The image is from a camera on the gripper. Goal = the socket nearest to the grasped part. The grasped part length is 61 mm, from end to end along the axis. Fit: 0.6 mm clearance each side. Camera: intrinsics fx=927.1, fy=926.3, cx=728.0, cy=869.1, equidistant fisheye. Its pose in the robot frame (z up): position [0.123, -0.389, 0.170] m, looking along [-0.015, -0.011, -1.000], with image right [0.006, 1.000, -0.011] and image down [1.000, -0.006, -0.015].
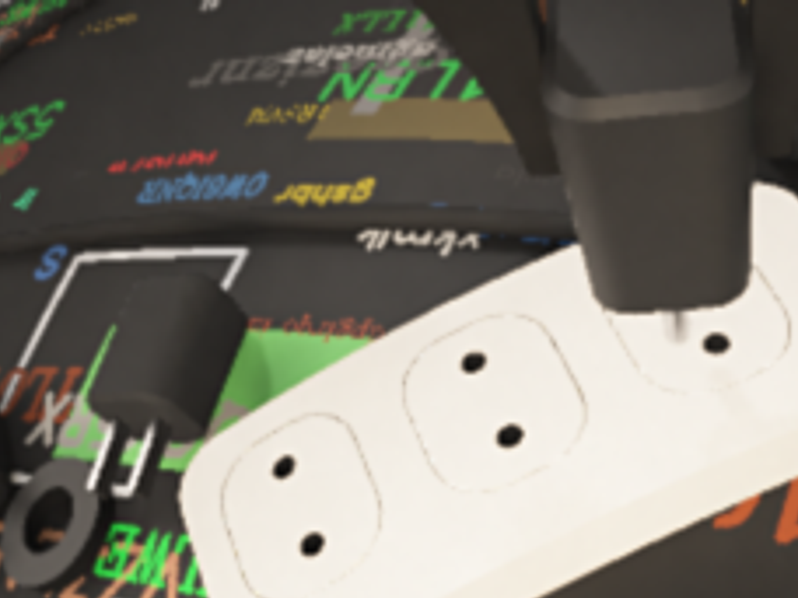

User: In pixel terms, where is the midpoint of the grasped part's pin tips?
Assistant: (675, 291)

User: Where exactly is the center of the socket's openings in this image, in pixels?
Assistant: (693, 308)

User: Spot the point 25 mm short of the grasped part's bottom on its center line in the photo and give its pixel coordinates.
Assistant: (664, 194)

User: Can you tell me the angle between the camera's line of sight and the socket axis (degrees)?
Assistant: 35.7

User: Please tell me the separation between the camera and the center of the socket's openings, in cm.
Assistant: 18.2 cm

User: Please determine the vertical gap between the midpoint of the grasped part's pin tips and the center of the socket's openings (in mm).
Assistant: 18

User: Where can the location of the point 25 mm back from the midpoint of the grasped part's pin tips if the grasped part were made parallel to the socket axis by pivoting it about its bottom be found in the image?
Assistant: (664, 194)

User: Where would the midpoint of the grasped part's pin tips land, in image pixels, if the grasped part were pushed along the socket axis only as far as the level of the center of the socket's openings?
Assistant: (681, 346)

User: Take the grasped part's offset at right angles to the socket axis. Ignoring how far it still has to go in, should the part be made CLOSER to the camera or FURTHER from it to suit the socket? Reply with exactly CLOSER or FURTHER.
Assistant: FURTHER

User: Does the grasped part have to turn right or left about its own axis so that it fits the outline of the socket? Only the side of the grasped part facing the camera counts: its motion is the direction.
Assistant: Right

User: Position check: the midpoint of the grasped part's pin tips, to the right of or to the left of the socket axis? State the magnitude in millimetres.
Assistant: 3 mm left

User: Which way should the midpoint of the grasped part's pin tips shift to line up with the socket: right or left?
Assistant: Right

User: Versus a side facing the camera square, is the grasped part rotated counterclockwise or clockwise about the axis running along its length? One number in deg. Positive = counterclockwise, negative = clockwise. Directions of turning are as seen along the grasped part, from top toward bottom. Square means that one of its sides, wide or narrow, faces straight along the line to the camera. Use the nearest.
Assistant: -2.0

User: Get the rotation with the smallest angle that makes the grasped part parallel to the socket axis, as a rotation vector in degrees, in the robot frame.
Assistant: [0, 0, 0]

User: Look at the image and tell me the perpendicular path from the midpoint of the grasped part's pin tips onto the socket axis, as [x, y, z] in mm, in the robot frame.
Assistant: [-8.9, 2.2, 0.0]

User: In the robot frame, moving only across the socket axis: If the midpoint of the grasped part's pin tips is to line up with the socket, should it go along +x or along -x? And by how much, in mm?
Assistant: 9 mm -x
